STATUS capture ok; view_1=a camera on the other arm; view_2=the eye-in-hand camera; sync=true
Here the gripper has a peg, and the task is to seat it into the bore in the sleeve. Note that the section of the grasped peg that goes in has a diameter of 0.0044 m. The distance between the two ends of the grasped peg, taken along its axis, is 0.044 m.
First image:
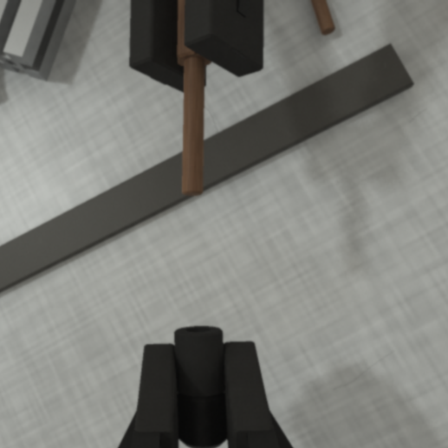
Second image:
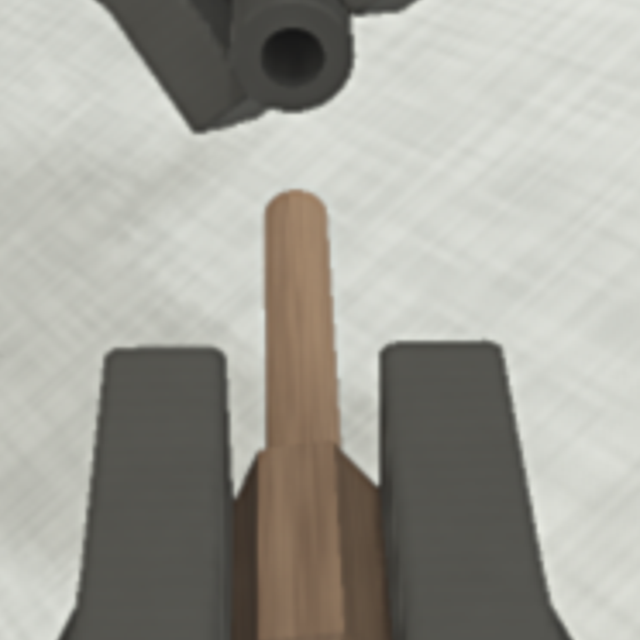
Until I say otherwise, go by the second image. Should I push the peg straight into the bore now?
Not yet. Tilt the peg's tail end 6° toward the camera, pivoting on its tip. Then push it straight in.
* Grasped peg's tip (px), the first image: (192, 194)
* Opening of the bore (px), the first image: (198, 329)
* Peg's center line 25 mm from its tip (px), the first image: (194, 76)
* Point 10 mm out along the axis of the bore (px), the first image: (196, 282)
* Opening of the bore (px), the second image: (292, 57)
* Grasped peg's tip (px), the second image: (295, 214)
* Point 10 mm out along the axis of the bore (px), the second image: (293, 106)
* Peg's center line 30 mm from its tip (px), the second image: (305, 510)
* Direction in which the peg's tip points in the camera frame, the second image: [0.05, -0.46, 0.89]
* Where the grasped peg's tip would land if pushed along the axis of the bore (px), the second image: (292, 58)
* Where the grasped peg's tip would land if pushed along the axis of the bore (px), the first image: (198, 329)

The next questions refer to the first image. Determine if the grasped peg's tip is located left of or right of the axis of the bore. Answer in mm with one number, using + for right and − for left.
0
